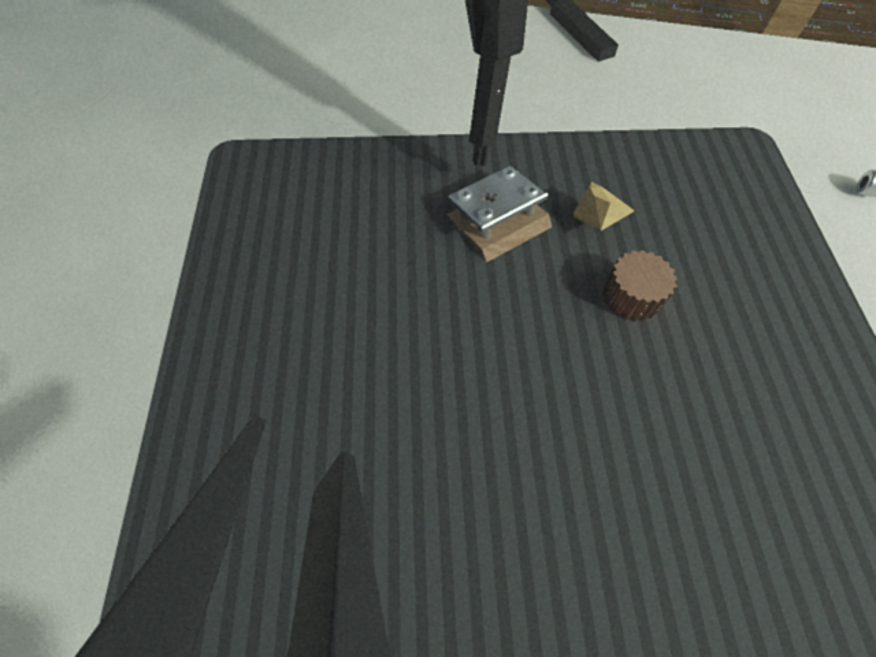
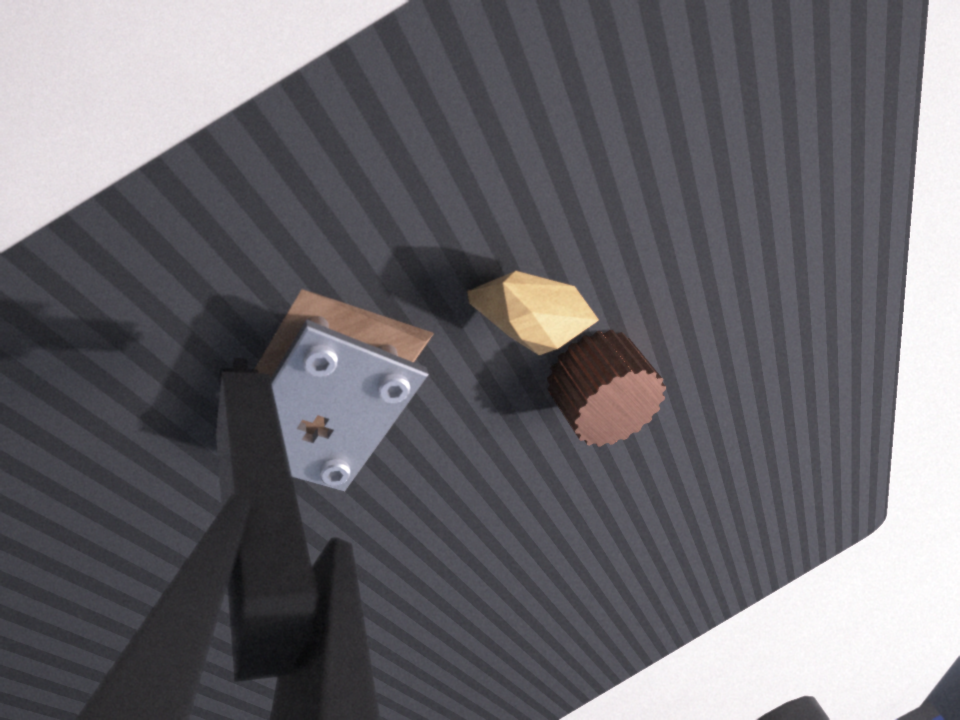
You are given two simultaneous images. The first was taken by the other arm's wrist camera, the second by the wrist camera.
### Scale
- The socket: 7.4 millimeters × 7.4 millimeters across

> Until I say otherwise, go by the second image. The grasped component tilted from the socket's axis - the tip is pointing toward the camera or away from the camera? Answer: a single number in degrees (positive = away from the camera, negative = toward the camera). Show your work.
If it were straight, the grasped component would be seen about 37° from end-on
It's seen about 27° from end-on
Its tail end leans 37 - 27 = 10° toward the camera, so its tip points away from the camera
Answer: +10

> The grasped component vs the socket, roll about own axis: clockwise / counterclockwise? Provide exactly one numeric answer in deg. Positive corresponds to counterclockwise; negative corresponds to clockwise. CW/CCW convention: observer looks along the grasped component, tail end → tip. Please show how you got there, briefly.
Across its tip, its midline runs from (219, 372) to (257, 374)
Matched to the socket, that would run from (220, 367) to (255, 379)
So it's rolled about 18° counterclockwise
Answer: +18

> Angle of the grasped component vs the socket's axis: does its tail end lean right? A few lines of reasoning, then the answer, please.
Tip at (238, 373)
50 mm back along its center line: (262, 543)
If it were straight, that would be at (229, 591)
The difference has a component of 35.6 px right
At about 7.84 px/mm, that's 35.6 / 7.84 = 4.5 mm
Its tail end leans asin(4.5 / 50) = 5° that way, so its tip points left
Answer: Yes

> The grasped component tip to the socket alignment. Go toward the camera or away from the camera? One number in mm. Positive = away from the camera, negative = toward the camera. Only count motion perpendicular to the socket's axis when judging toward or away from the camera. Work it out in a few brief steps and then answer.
The second image: tip at (238, 373), socket at (315, 429)
The first image: tip at (479, 162), socket at (489, 197)
Let g be the gap along the axis, d the offset away from the second image's camera, and s the offset to the right in the second image
s ≈ -14.5 mm
In the second image it looks -12.0 mm out along the axis: 0.65 g + 0.75 d + 0.05 s = -12.0
In the first image it looks 16.2 mm out along the axis: 0.78 g - 0.56 d - 0.29 s = 16.2
Solving: g = 2.8 mm, d = -17.5 mm
Answer: +17.5

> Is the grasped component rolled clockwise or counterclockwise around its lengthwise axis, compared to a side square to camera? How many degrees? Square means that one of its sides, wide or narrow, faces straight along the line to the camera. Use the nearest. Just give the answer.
Clockwise, 12°

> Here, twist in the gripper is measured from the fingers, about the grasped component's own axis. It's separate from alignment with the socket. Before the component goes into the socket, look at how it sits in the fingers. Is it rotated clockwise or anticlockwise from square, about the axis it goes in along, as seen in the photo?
It's rotated anticlockwise from square.
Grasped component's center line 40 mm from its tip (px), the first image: (492, 78)
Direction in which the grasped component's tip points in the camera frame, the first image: [-0.08, 0.67, 0.74]
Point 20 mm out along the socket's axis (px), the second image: (321, 498)
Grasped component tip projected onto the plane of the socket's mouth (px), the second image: (238, 364)
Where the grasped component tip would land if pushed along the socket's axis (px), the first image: (479, 168)
